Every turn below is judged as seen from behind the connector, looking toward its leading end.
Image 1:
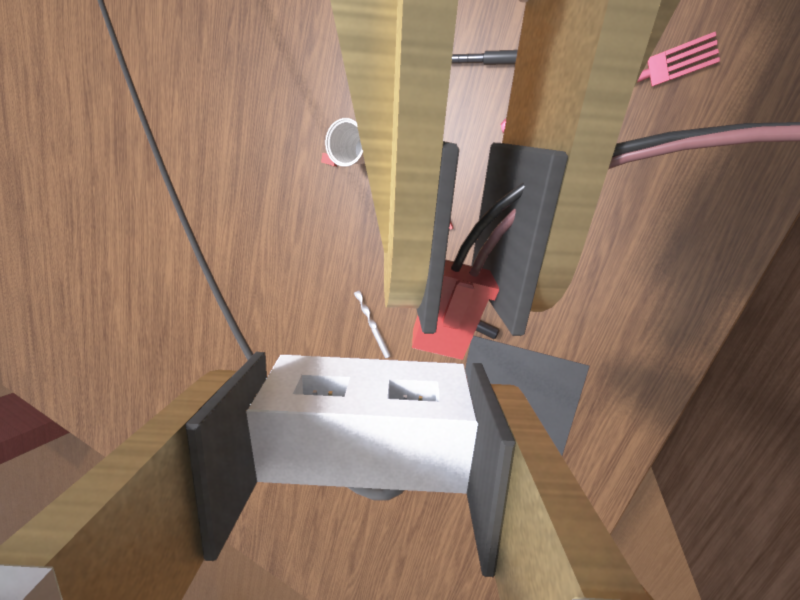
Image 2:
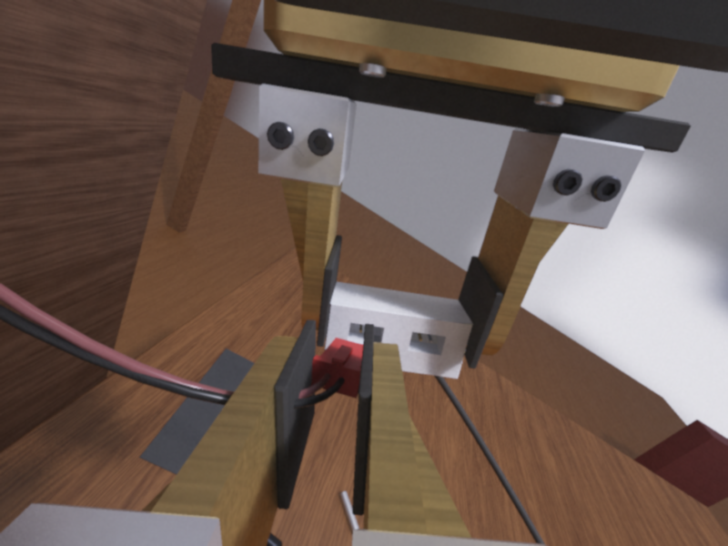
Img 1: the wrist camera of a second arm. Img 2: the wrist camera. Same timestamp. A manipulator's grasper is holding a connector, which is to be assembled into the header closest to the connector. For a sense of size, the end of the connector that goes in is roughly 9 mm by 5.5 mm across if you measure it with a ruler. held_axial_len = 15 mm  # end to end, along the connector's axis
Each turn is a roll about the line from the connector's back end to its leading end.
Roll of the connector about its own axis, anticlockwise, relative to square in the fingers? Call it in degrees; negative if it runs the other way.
-8
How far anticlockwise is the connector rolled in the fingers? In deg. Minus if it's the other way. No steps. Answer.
-8
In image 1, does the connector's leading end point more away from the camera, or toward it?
away
